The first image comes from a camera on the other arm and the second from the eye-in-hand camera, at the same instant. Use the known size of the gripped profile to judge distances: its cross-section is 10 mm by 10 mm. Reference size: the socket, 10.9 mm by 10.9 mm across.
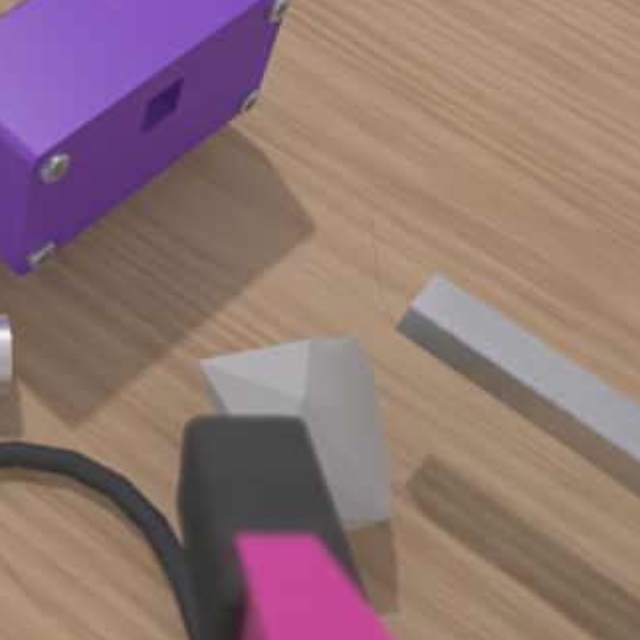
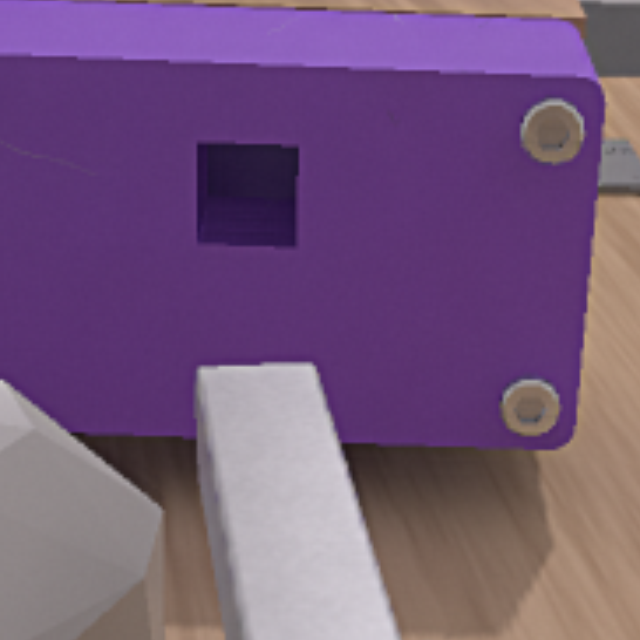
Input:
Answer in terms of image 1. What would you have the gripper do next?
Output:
Tilt the gripped profile's rear end 6 degrees down in the image and 5 degrees toward the camera, pivoting on its leading end. Move the gripped profile 2 mm down in the image and 4 mm toward the camera. Then push it straight in.
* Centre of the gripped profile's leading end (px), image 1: (415, 301)
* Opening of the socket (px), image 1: (161, 106)
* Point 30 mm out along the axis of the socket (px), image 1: (270, 196)
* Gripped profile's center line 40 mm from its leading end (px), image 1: (602, 427)
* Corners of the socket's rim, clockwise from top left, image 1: (147, 102), (184, 75), (175, 110), (139, 136)
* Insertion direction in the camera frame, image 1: [-0.67, -0.65, 0.35]
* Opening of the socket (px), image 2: (247, 195)
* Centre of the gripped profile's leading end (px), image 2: (256, 423)
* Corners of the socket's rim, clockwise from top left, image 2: (196, 141), (298, 145), (296, 247), (196, 244)
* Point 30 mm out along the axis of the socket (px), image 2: (231, 278)
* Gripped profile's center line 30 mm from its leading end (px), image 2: (293, 580)
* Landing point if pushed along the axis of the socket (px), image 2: (283, 213)
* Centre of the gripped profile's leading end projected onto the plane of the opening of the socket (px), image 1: (173, 102)
